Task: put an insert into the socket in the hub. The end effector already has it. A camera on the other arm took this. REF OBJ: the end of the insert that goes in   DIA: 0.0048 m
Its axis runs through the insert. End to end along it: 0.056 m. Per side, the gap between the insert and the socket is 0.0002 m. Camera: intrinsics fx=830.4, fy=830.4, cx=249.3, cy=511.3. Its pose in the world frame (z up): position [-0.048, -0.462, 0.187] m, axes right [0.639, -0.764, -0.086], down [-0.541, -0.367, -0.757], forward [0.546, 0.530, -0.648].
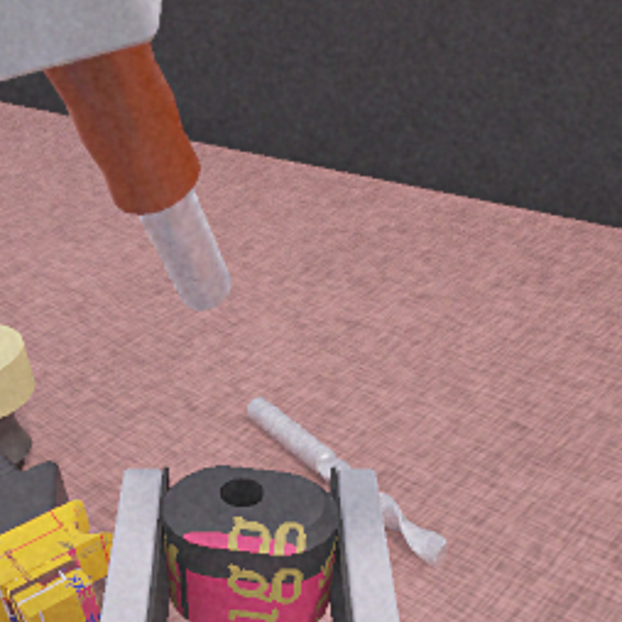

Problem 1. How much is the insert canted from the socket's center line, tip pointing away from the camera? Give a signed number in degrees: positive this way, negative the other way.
20
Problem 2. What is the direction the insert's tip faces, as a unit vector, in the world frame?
[0.40, 0.09, -0.91]
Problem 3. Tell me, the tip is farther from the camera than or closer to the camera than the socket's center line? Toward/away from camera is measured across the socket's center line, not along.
closer
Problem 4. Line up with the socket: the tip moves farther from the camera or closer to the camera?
farther
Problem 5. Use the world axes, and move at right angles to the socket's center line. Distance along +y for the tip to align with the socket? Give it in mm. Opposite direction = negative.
1.0
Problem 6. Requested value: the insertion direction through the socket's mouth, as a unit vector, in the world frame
[-0.04, 0.09, -1.00]
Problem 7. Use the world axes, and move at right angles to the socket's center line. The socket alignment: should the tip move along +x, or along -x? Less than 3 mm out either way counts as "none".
+x
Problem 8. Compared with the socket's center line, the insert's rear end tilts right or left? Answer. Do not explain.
left
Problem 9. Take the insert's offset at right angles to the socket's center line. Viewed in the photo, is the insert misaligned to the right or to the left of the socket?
Left
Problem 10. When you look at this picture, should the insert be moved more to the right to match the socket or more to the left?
right
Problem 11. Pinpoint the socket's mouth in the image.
(242,492)
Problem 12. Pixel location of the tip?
(206,290)
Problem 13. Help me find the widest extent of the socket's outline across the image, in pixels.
45
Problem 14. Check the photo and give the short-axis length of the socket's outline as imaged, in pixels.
29
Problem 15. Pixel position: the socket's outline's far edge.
(241,478)
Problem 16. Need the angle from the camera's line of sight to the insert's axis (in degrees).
45
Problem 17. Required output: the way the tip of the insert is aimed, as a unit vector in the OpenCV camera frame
[0.27, 0.44, 0.86]
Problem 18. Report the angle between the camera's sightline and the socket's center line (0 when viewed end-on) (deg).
49
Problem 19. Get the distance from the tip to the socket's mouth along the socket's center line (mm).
28.3
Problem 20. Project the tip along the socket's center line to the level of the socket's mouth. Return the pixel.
(213,523)
